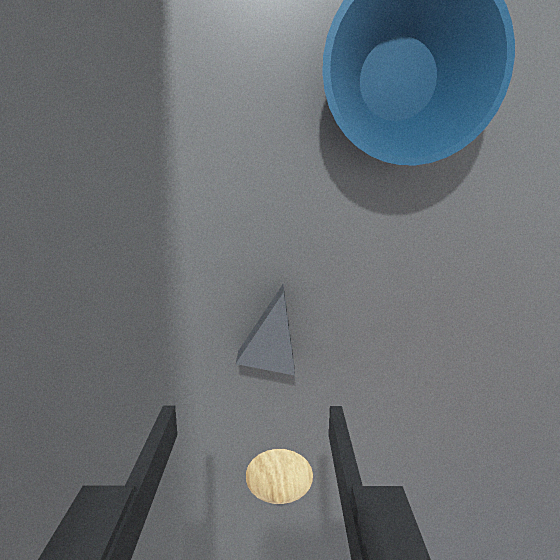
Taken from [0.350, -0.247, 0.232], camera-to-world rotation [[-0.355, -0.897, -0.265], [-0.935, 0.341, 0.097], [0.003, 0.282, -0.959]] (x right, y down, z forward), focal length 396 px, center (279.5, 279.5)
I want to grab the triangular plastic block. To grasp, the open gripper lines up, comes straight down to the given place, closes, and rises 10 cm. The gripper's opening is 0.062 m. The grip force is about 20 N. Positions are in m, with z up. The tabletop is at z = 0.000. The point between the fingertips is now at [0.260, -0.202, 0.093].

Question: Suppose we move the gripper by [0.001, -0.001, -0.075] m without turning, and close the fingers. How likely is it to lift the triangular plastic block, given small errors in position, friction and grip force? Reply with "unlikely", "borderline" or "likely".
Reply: borderline
